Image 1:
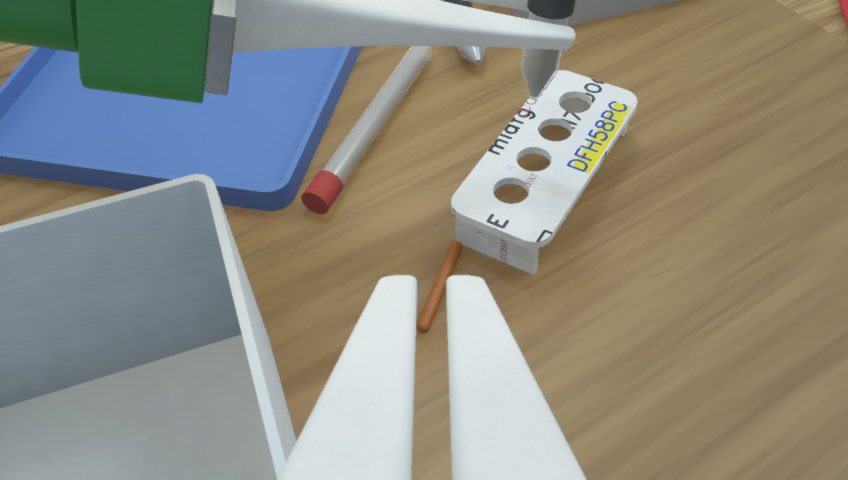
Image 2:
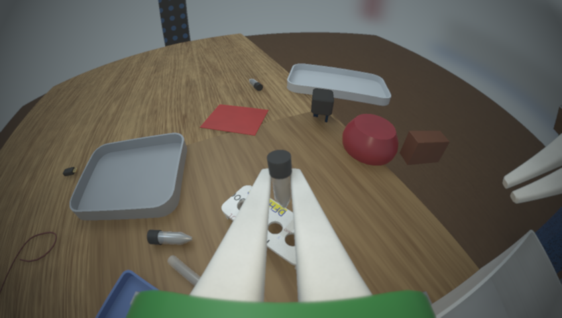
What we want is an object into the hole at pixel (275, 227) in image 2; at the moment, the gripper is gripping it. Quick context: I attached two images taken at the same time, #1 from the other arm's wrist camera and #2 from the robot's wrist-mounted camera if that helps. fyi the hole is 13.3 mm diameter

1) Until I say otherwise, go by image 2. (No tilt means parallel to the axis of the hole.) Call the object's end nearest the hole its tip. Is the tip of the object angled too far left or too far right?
Too far right
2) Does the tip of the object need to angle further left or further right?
Further left
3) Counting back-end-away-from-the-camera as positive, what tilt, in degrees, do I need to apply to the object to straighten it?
-7 degrees
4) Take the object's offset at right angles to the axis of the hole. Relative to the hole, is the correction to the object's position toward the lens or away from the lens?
Away from the lens
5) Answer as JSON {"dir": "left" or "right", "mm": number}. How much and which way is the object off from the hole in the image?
{"dir": "right", "mm": 7}
